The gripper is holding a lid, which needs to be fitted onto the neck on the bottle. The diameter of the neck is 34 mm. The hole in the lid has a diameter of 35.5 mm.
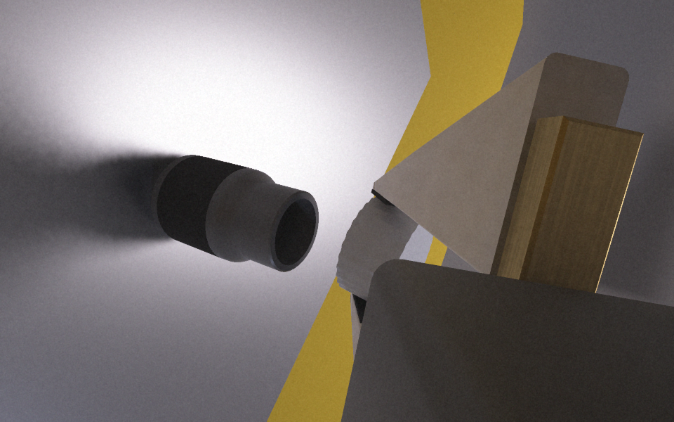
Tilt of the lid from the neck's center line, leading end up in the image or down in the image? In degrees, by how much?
7° up
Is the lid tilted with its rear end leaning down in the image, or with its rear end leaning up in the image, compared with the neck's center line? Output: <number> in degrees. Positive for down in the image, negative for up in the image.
7
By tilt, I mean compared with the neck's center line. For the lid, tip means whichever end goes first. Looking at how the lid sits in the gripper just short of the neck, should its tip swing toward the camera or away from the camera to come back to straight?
Its tip should swing 2° away from the camera.
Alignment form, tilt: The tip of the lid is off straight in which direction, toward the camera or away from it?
The tip is off straight by 2° toward the camera.
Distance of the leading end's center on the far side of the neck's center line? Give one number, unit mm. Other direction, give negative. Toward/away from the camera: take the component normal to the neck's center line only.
14.2
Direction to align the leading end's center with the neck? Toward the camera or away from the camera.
toward
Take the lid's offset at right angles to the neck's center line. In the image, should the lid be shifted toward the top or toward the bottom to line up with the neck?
Toward the bottom
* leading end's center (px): (364, 242)
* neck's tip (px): (296, 232)
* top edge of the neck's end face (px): (308, 194)
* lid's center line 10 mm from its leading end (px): (385, 251)
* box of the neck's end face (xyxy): [270, 193, 318, 270]
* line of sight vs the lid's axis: 70°
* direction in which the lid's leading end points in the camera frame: [-0.83, -0.36, 0.43]
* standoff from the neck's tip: 23.7 mm
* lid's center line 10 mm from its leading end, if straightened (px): (386, 248)
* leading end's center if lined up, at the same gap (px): (347, 248)
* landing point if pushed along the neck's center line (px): (316, 227)
